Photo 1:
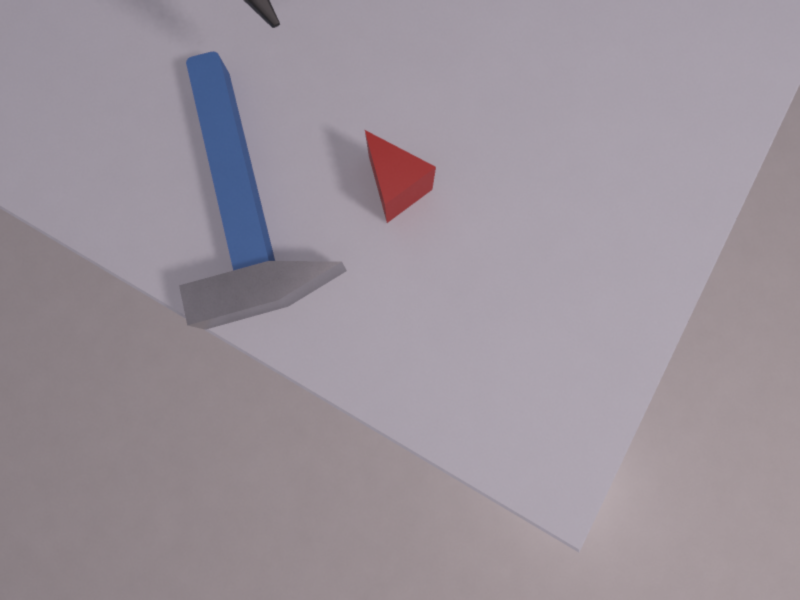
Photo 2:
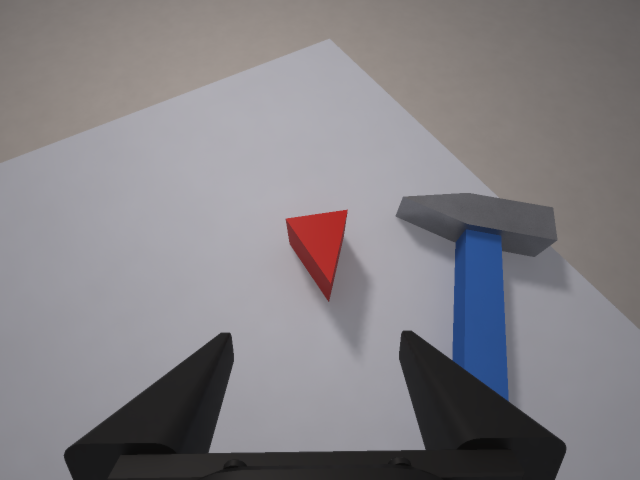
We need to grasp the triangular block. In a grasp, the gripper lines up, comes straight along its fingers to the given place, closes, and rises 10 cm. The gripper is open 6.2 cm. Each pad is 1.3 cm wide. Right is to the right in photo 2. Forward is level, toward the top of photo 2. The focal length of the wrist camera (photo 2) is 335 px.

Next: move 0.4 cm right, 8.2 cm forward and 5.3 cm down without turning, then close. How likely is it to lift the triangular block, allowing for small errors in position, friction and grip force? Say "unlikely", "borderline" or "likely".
borderline

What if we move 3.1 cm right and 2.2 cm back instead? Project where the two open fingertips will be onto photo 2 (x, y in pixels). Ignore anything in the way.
(315, 411) and (496, 409)
